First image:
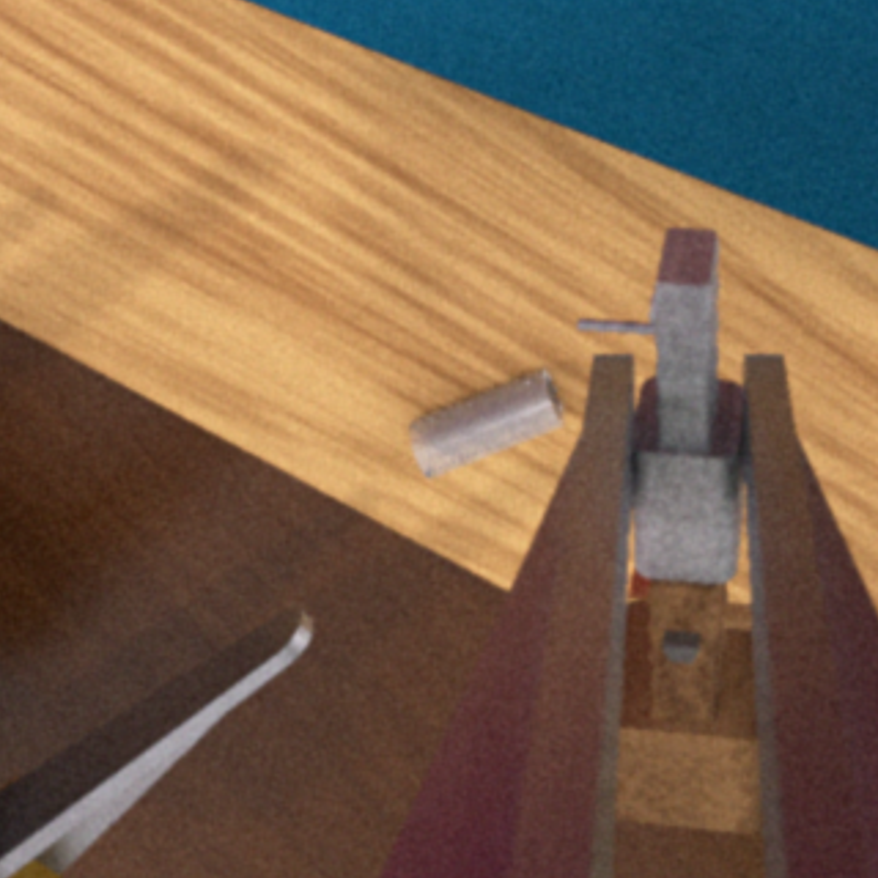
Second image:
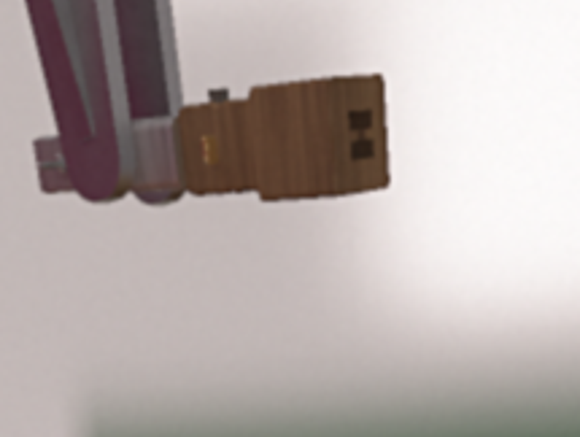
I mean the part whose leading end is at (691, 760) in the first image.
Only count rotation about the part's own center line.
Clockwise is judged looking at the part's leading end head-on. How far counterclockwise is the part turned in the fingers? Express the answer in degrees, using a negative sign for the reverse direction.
6
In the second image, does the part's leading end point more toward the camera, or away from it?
toward
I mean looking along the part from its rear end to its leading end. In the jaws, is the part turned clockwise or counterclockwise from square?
clockwise
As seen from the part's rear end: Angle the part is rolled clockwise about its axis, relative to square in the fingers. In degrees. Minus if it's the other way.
6
